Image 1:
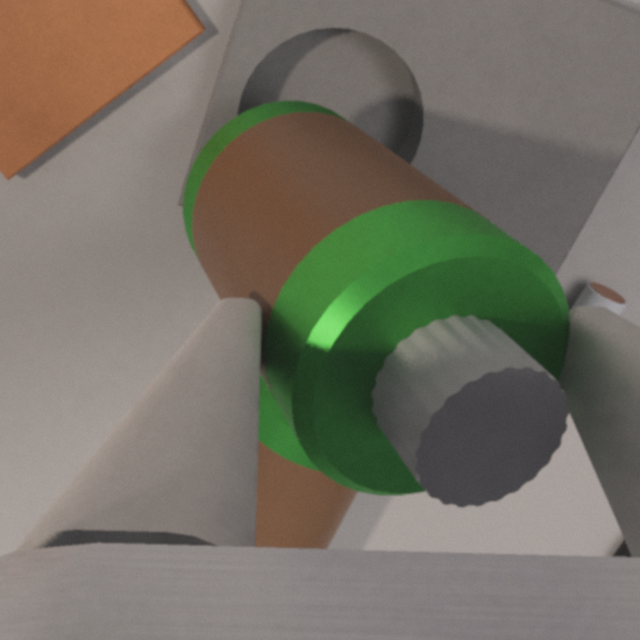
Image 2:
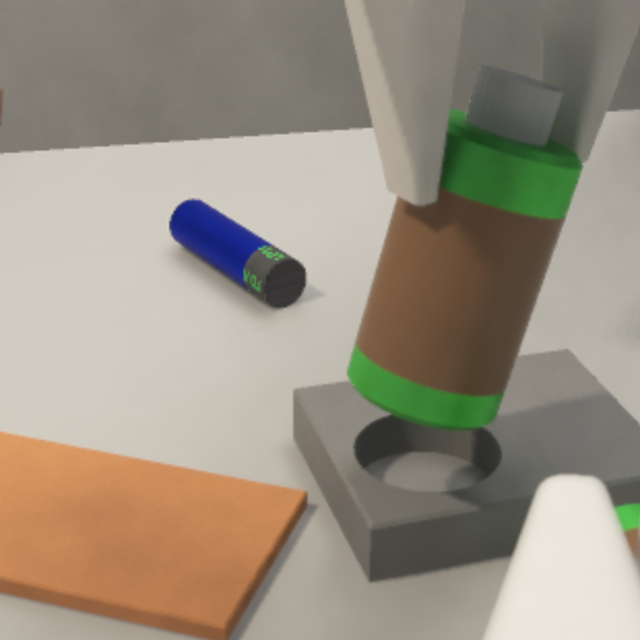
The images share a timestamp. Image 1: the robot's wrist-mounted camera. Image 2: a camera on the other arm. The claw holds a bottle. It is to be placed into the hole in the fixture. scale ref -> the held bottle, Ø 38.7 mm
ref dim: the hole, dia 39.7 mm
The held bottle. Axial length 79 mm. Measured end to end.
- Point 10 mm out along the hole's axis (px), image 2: [429, 417]
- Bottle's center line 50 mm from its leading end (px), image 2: [481, 204]
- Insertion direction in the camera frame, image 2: [-0.03, 0.82, 0.58]
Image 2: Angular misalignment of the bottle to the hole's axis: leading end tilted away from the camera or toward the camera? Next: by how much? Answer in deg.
Toward, 11°
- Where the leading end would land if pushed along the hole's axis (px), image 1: [278, 161]
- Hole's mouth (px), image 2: [427, 449]
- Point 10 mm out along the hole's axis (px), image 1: [332, 138]
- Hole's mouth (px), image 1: [329, 125]
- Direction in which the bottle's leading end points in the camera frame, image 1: [-0.28, -0.46, 0.84]
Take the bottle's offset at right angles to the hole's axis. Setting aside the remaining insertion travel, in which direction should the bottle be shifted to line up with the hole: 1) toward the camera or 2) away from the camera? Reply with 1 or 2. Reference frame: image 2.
2
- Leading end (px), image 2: [419, 399]
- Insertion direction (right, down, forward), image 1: [0.02, -0.47, 0.88]
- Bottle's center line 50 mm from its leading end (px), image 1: [386, 319]
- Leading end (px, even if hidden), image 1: [278, 198]
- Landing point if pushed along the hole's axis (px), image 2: [415, 476]
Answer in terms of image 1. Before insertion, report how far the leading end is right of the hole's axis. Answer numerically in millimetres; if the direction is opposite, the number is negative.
-11.8
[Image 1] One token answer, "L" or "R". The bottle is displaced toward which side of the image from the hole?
L
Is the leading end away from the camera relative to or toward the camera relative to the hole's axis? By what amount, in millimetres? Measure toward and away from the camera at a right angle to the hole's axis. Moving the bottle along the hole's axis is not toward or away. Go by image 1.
Away, 6.6 mm
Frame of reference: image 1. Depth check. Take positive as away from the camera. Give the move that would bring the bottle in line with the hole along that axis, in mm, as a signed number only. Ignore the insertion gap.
-6.6
